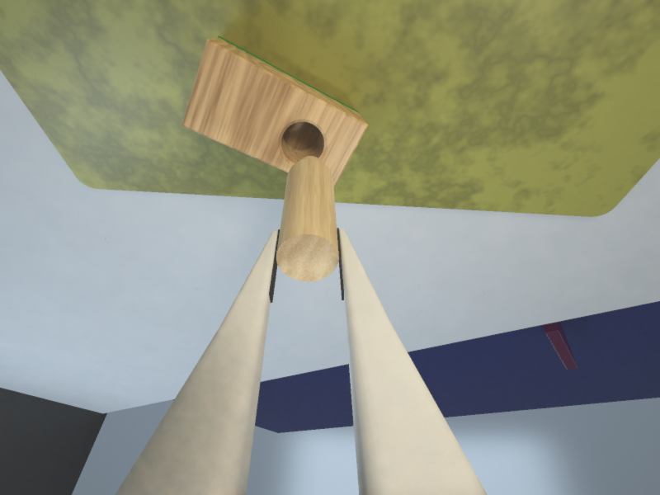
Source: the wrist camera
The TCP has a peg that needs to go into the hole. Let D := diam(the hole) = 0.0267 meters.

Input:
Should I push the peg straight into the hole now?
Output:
No. Swing the peg's tail end 5.1° right and 6.5° towards the camera, pivoting on its leading end. Move the peg 2.4 mm left and 11.0 mm towards the camera. Then push it straight in.
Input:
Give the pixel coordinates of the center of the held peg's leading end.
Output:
(310, 167)
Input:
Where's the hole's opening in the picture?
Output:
(303, 144)
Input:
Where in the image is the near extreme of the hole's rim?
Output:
(299, 122)
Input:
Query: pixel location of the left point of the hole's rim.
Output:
(281, 148)
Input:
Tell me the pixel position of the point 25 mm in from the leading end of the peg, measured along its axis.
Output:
(309, 188)
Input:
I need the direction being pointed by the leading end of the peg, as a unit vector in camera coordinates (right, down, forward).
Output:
[-0.03, -0.63, 0.78]
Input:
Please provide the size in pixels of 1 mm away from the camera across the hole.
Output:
1.6
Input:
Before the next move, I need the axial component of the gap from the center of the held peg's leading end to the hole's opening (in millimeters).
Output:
11.9
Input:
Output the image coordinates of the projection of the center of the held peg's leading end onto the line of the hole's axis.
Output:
(303, 150)
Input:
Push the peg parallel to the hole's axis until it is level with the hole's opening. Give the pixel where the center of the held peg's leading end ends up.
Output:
(309, 161)
